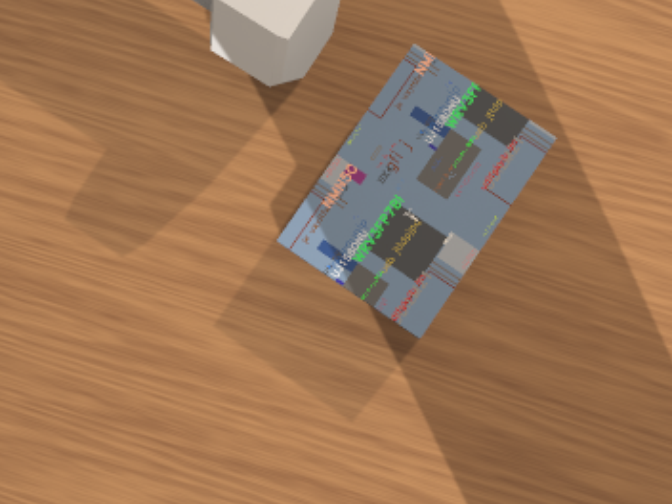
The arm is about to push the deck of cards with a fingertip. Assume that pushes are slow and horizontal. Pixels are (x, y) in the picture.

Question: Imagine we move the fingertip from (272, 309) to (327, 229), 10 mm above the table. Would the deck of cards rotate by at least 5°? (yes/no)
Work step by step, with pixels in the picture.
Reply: In the picture, it goes mostly up.
The center of mass is at (416, 194).
The push's line passes left of the center of mass.
Pushing up, left of the center of mass, turns it clockwise.
Answer: yes
